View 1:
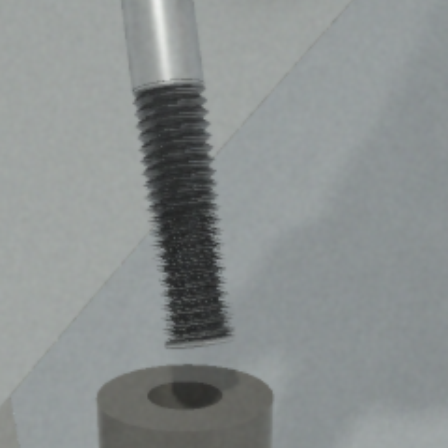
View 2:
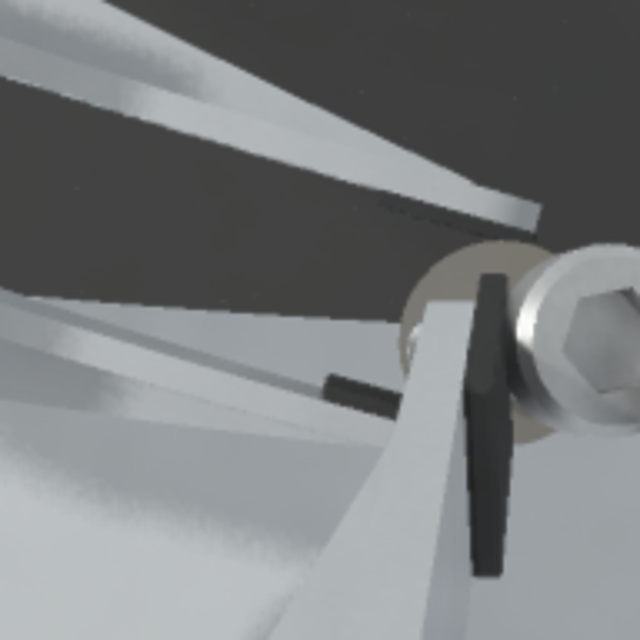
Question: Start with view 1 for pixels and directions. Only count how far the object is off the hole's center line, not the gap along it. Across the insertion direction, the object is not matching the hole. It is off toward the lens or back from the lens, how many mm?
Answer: Toward the lens, 4.2 mm.
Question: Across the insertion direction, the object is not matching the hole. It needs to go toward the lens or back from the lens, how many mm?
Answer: Back from the lens, 4.2 mm.
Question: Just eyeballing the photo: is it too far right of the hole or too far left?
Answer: It's too far right.
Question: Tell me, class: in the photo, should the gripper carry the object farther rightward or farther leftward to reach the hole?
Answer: It should carry it farther leftward.
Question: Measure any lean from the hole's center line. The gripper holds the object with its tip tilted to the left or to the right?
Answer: The tip is tilted to the right.
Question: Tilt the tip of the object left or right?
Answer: Left
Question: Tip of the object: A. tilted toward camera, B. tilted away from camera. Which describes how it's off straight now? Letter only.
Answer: A
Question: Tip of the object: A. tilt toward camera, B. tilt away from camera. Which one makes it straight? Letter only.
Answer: B
